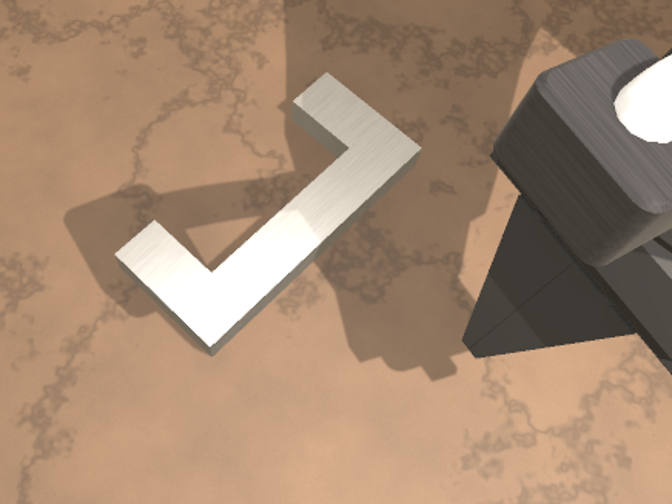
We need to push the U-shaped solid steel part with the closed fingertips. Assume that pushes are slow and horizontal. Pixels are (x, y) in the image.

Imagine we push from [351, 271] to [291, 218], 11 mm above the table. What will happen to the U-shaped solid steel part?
It slides along with almost no turn.
